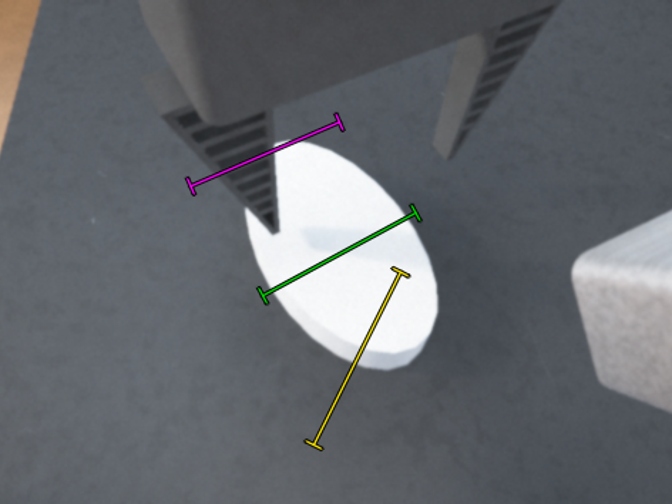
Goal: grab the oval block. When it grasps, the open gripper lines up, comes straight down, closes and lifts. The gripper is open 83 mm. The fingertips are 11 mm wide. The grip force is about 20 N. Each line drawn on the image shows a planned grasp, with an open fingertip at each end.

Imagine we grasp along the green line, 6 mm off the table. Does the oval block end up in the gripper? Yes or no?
Yes
